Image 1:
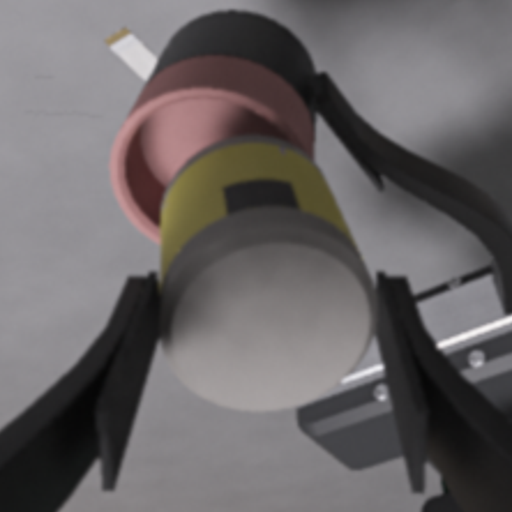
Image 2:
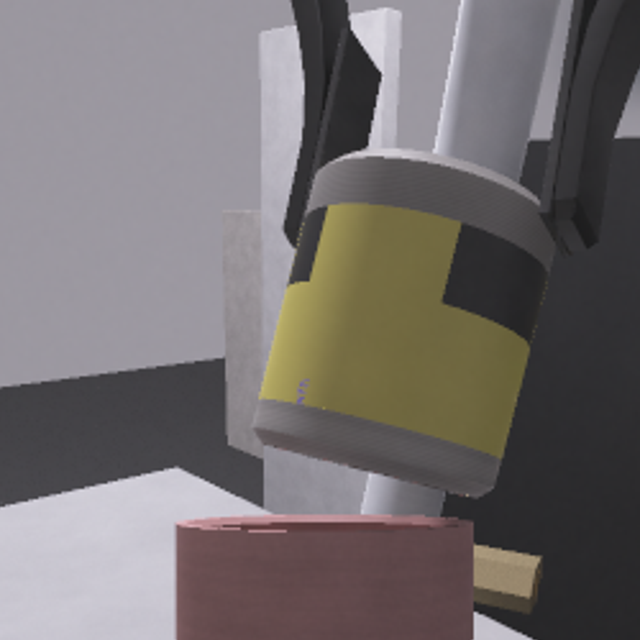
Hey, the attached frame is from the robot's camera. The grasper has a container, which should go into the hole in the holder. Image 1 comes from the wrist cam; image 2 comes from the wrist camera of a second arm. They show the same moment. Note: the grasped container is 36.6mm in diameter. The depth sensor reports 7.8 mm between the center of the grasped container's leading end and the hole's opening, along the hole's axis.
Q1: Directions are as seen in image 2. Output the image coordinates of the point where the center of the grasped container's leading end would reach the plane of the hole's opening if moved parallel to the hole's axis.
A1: (368, 523)

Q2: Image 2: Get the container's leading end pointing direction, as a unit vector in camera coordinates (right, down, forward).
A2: [-0.25, 0.97, 0.02]

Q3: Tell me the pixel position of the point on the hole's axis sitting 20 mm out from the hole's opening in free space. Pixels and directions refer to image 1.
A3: (194, 235)

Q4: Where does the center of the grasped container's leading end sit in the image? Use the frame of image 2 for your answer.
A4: (368, 471)

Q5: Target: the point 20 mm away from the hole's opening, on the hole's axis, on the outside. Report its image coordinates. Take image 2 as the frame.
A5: (325, 393)

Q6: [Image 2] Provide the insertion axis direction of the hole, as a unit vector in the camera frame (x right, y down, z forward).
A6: [0.00, 1.00, 0.01]

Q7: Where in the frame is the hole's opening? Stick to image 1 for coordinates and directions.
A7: (210, 180)

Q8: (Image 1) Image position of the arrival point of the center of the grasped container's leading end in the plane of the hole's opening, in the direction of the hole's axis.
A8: (250, 189)

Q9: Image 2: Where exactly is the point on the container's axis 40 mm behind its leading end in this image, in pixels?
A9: (435, 208)

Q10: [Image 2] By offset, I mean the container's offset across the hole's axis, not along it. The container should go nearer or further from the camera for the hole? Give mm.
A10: Further, 6.5 mm.

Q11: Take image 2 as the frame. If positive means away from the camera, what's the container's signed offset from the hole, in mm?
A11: -6.5 mm

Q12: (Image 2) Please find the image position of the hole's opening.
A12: (325, 521)

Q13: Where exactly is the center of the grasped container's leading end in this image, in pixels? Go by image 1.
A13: (246, 210)

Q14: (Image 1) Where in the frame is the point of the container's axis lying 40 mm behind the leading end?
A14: (271, 326)

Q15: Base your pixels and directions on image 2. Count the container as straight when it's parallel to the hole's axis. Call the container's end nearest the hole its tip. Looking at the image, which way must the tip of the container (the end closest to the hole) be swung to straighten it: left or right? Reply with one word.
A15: right
